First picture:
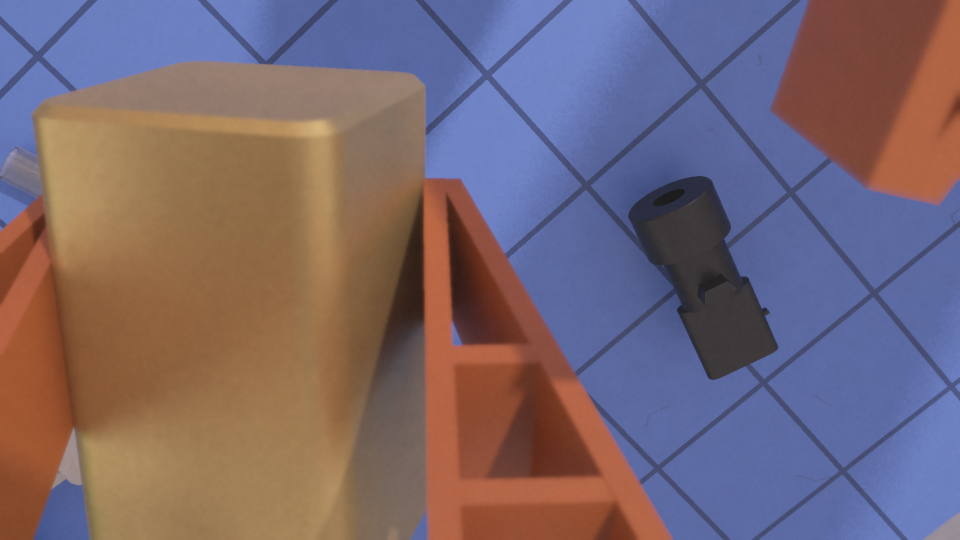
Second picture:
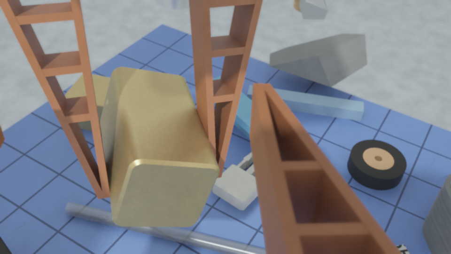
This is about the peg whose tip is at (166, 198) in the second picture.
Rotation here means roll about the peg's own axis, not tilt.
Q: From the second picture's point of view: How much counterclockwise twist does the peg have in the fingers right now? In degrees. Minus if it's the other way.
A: -18
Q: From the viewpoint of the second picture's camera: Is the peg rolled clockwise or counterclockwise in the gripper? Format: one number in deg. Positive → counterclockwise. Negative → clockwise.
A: -18
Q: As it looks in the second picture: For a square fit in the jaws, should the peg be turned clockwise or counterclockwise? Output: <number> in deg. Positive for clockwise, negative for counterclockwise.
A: -18
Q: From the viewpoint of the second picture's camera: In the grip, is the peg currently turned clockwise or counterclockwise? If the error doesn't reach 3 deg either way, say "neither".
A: clockwise
